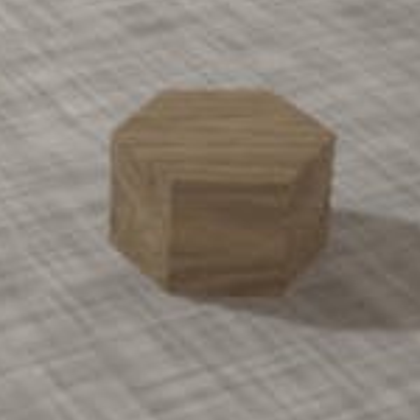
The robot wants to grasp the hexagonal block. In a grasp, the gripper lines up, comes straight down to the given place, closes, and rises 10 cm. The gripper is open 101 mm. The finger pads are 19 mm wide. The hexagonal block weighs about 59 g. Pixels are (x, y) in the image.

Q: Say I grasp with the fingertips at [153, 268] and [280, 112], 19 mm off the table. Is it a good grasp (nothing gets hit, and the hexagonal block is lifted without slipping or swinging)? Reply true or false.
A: true
